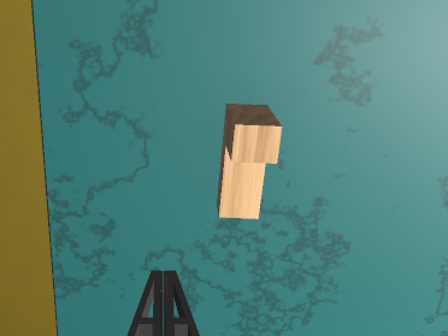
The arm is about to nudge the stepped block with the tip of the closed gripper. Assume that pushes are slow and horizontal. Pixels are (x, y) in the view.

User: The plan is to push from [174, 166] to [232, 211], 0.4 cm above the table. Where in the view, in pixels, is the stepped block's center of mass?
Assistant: [245, 154]

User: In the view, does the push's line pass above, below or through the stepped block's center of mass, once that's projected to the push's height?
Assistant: Below it

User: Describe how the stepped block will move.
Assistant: It slides, and turns counterclockwise by about 15° (seen from above).
